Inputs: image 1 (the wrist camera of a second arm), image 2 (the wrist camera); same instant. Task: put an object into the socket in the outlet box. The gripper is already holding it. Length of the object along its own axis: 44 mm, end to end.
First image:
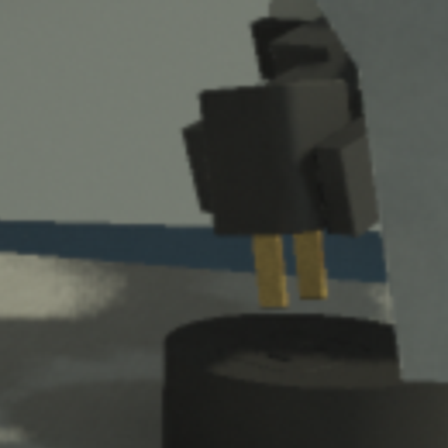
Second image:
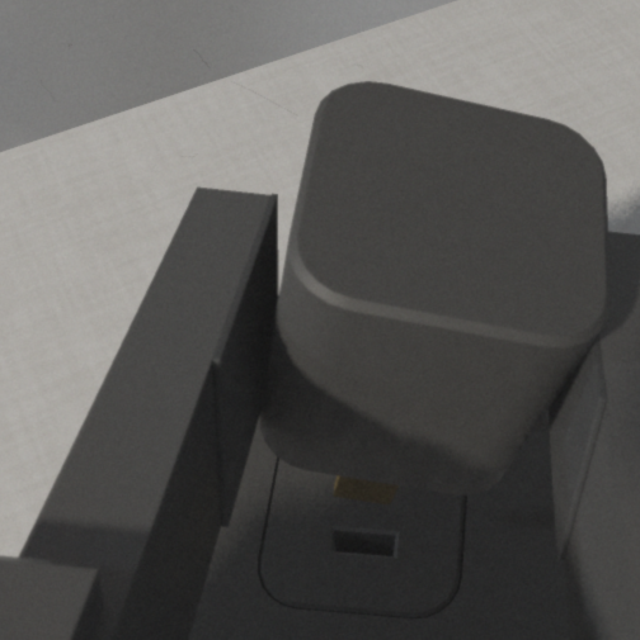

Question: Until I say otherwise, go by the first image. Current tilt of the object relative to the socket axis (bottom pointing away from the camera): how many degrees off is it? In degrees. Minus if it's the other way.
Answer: -6

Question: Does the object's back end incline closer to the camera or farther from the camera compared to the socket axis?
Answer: farther

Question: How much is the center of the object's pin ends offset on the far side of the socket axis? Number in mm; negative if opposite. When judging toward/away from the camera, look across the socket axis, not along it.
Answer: -1.1

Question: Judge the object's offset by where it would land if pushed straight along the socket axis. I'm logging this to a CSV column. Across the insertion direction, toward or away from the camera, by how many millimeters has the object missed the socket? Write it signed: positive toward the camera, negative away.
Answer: 1.1

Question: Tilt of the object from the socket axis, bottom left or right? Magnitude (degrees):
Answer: right, 8°

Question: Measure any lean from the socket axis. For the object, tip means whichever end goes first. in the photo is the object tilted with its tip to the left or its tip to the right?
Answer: right

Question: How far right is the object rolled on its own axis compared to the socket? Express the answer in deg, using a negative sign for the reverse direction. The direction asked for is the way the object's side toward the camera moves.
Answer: 0
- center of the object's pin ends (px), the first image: (294, 304)
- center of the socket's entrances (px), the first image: (295, 351)
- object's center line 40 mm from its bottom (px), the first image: (274, 105)
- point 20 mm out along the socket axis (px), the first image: (300, 257)
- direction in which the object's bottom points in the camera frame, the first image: [0.08, 0.97, 0.24]
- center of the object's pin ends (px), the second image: (368, 443)
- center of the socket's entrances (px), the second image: (369, 491)
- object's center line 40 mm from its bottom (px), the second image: (449, 230)
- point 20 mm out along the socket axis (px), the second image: (366, 414)
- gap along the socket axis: 10.4 mm
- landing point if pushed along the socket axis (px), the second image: (370, 481)
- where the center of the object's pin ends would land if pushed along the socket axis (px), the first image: (291, 352)

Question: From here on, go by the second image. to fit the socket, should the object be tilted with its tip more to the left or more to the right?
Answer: right
